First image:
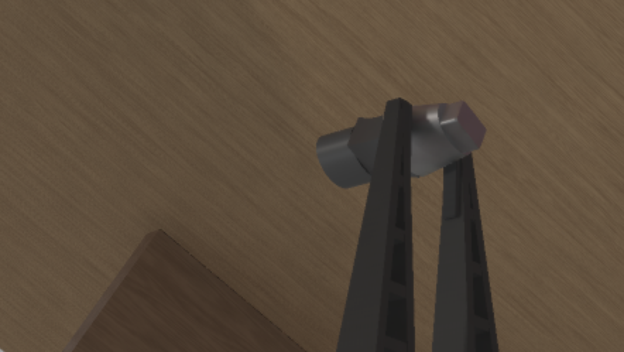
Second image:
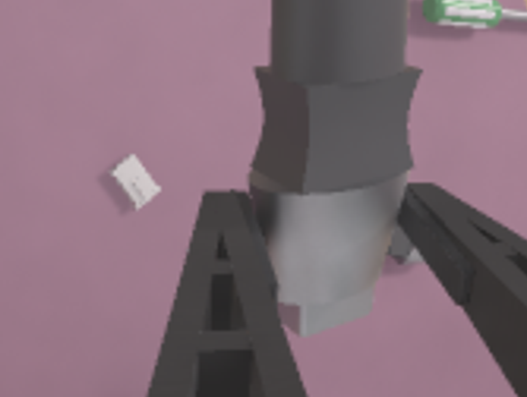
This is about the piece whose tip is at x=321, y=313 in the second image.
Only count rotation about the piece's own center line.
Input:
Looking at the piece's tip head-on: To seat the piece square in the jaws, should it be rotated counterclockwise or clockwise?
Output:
Counterclockwise

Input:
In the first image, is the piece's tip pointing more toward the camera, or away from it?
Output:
Toward

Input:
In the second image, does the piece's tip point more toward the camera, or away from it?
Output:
Away
